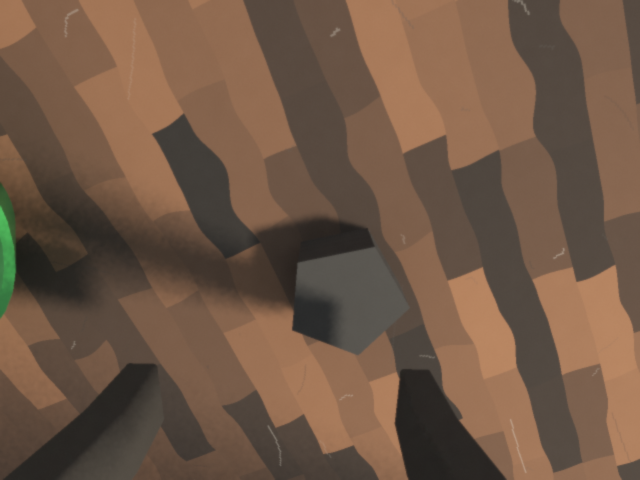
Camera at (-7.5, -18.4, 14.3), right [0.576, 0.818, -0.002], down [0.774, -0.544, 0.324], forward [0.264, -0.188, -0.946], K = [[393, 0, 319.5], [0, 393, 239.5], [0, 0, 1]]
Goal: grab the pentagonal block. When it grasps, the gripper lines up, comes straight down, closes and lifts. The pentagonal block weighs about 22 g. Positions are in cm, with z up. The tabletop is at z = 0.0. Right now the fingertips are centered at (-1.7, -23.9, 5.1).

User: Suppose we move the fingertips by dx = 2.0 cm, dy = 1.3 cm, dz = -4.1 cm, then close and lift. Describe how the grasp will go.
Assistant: It slips out as the fingers close.

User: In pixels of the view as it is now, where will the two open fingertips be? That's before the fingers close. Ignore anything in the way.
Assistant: (259, 339) and (432, 343)

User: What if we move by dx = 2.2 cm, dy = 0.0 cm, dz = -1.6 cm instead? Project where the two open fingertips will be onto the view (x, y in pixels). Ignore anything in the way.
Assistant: (223, 405) and (422, 409)
